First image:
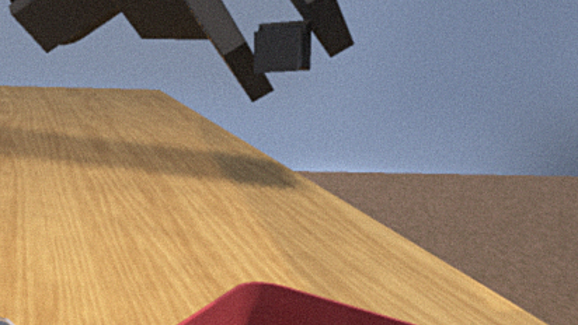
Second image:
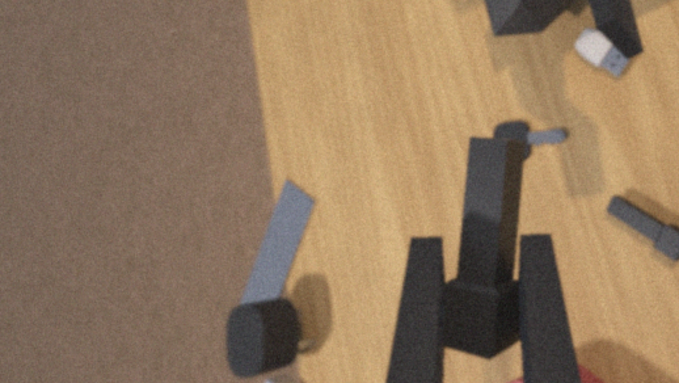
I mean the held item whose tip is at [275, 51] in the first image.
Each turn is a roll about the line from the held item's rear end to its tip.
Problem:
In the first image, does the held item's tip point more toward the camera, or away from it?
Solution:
toward

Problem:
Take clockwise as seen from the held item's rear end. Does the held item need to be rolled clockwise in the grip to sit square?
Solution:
yes

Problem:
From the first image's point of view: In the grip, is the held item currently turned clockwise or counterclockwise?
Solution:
clockwise

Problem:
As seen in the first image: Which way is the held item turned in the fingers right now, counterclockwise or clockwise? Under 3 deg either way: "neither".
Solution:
clockwise
